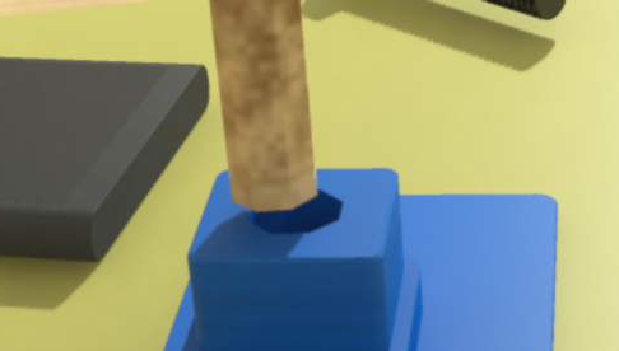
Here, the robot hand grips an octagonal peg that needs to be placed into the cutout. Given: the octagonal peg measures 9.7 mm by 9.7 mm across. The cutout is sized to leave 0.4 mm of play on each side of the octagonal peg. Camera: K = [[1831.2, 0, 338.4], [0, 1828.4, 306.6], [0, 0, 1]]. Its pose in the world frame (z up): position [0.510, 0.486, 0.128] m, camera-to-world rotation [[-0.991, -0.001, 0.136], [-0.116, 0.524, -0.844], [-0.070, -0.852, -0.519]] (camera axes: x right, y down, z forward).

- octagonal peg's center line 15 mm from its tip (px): [262, 69]
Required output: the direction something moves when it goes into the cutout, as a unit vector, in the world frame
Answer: [0.00, 0.00, -1.00]
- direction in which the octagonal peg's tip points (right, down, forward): [0.07, 0.85, 0.52]
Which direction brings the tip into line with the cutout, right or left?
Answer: right
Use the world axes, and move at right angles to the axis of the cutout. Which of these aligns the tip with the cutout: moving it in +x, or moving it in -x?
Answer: -x
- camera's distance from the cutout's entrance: 21.0 cm
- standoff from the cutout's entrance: 2.7 mm
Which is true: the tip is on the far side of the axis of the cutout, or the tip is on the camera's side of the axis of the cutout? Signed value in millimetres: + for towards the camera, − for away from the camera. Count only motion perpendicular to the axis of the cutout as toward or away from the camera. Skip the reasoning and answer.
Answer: -0.4
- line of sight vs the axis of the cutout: 62°
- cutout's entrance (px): [295, 211]
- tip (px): [274, 190]
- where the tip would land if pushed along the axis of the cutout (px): [276, 211]
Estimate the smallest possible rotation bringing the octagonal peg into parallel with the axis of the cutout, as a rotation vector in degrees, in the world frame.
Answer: [0, 0, 0]
